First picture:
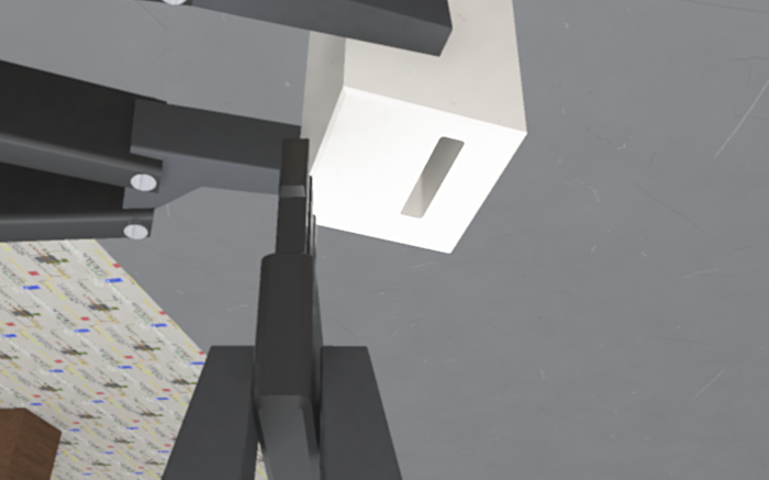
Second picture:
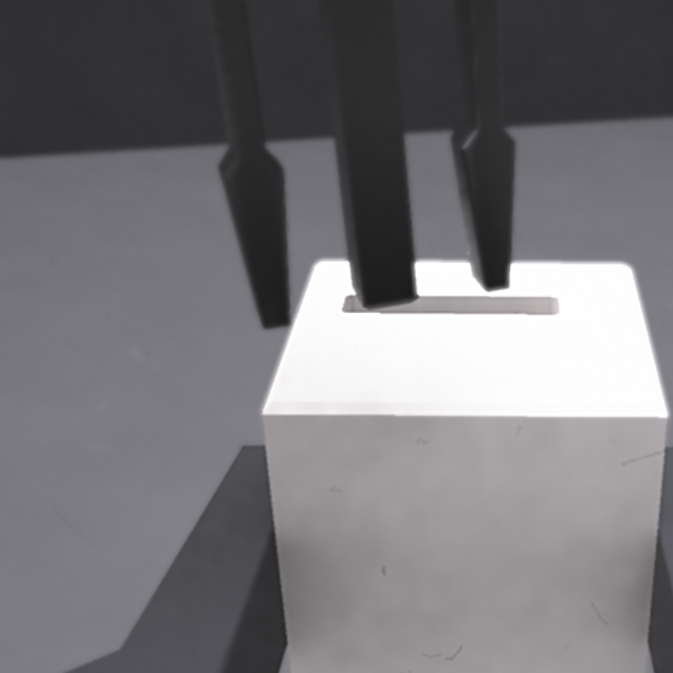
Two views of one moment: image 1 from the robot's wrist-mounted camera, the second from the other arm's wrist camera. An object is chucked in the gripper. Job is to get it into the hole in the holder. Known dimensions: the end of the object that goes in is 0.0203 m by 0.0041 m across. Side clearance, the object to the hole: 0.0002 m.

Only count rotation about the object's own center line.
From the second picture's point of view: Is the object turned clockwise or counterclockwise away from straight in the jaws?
counterclockwise

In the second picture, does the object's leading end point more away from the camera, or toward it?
away
